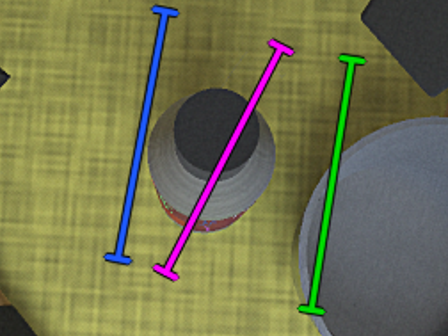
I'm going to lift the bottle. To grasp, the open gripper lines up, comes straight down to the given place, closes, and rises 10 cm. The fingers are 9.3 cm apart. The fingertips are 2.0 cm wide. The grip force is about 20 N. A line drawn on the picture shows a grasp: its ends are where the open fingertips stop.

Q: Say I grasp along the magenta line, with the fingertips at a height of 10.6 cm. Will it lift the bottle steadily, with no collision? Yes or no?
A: Yes
